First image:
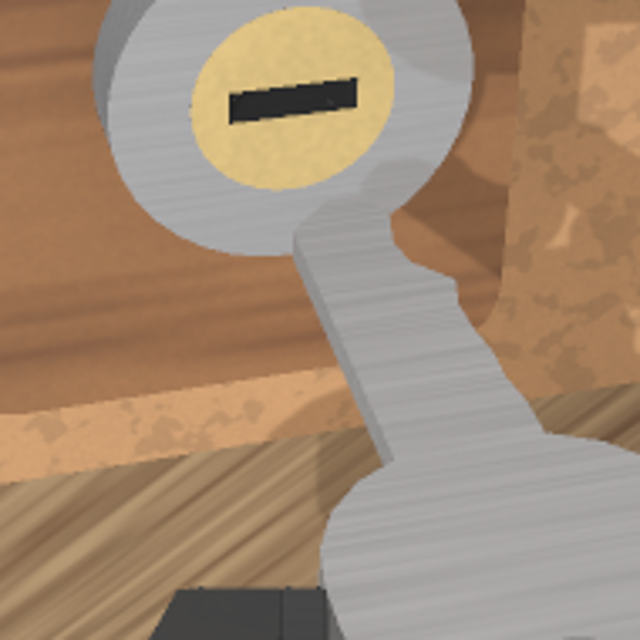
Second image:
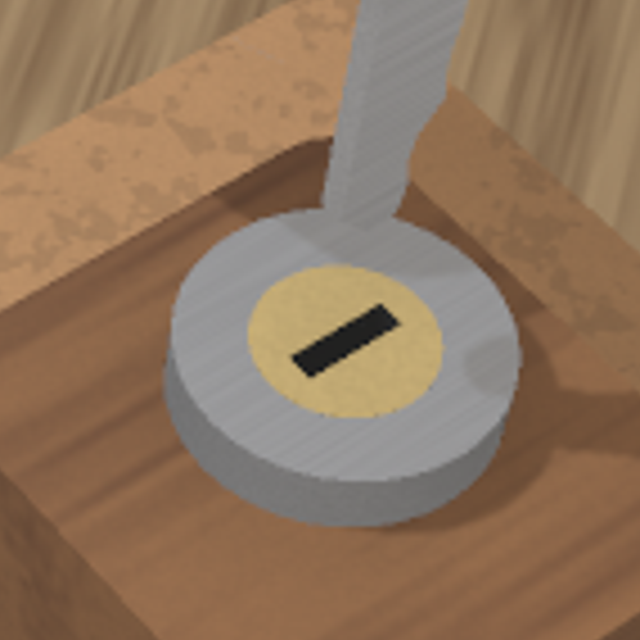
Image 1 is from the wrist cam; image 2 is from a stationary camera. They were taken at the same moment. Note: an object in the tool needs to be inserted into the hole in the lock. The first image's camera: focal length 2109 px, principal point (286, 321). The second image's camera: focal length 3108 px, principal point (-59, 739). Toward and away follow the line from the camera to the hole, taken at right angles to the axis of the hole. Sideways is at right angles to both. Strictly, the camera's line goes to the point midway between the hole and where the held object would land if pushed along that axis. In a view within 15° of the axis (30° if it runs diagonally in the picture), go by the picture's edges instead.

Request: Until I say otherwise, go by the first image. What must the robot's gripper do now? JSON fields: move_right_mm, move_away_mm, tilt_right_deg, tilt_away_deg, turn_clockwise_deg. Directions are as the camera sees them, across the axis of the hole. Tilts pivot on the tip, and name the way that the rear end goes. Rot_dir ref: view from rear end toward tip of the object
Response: {"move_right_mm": 0.0, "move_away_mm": 0.0, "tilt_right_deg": 0, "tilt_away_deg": 0, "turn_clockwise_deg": 0}
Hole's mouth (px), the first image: (293, 100)
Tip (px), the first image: (347, 209)
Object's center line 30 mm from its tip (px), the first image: (494, 511)
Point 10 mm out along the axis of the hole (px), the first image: (331, 176)
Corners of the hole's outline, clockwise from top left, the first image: (228, 93), (357, 76), (356, 107), (229, 124)
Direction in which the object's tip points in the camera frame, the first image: [-0.25, -0.59, 0.77]
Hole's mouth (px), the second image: (345, 341)
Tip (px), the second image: (371, 214)
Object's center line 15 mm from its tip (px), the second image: (403, 64)
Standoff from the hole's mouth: 14.1 mm
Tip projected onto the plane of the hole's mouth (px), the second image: (344, 341)
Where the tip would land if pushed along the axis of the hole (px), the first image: (292, 100)
